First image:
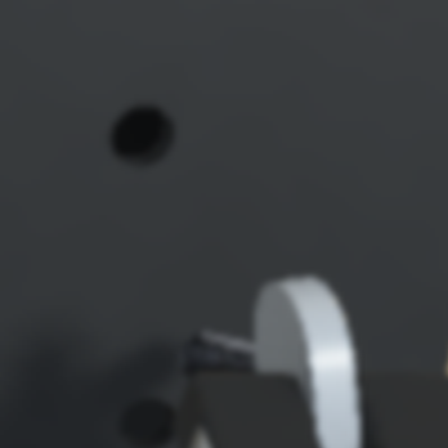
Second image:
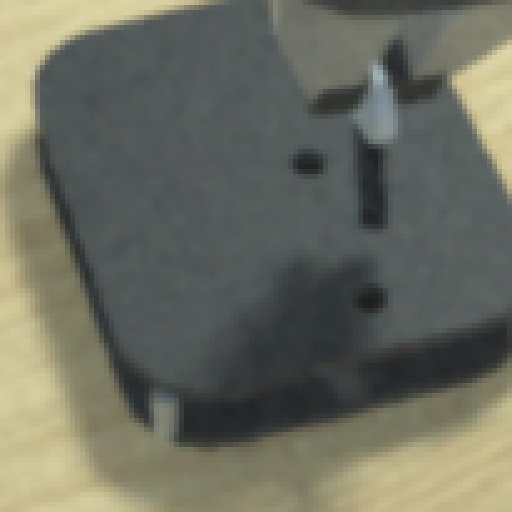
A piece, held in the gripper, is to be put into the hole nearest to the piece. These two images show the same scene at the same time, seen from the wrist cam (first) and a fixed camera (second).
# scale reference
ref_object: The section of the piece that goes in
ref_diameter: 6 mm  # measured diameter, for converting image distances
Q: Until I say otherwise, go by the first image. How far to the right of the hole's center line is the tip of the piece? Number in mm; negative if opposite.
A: +3.1
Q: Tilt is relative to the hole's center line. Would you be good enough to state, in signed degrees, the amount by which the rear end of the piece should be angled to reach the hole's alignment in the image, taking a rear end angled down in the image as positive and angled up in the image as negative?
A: +15.8°
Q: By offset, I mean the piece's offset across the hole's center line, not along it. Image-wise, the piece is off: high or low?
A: High
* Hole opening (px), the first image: (148, 425)
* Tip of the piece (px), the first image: (205, 357)
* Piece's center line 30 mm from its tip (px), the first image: (303, 396)
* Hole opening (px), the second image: (370, 297)
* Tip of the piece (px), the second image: (373, 223)
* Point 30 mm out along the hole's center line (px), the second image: (378, 200)
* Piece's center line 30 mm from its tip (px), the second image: (367, 95)
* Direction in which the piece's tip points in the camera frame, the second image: [0.10, 0.83, 0.55]
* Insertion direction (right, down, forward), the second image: [0.03, 0.65, 0.76]
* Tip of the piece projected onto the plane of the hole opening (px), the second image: (371, 247)
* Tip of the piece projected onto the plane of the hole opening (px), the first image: (185, 331)
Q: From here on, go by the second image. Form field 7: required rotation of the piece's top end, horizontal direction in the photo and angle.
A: Right, 5.9°
